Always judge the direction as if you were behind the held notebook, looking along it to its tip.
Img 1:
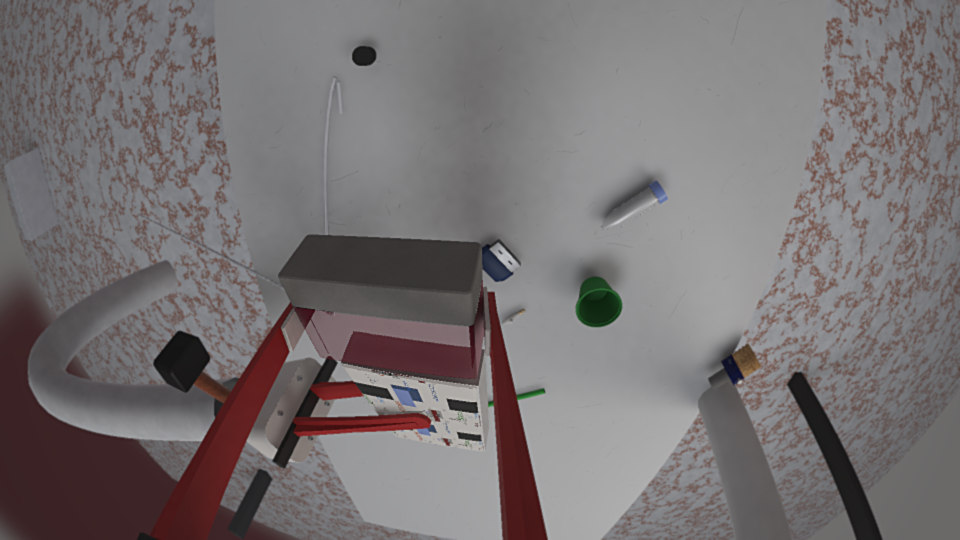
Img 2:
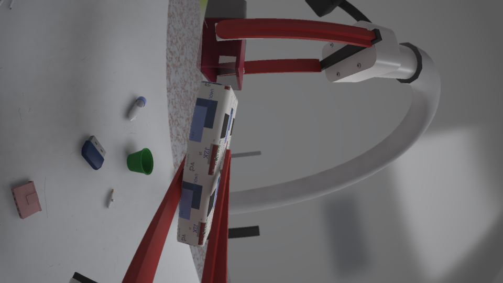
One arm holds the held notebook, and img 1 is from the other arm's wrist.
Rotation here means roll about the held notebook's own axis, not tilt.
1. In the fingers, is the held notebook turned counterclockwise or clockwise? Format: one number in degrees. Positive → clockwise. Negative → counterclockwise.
0
